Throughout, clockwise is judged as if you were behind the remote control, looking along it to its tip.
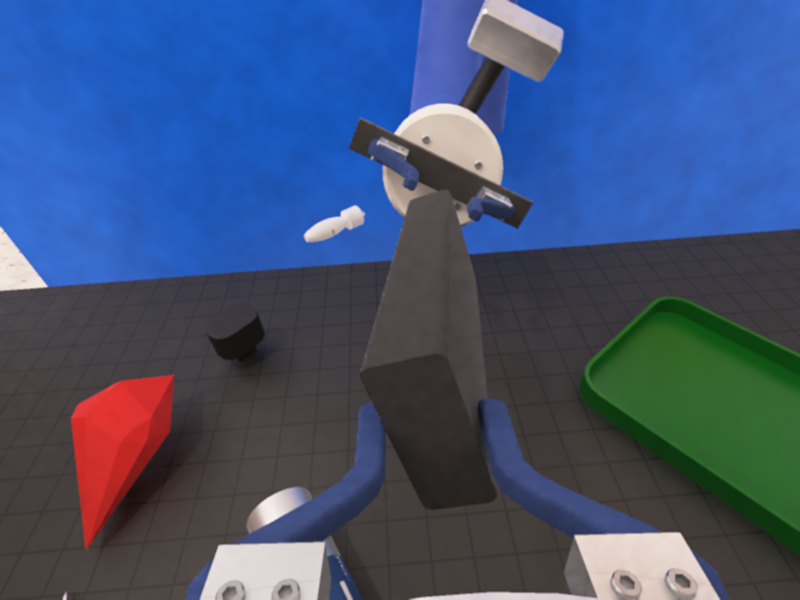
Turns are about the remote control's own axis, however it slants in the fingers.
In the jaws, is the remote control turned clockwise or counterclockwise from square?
counterclockwise

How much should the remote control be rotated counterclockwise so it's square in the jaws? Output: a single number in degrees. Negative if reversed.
-18.1
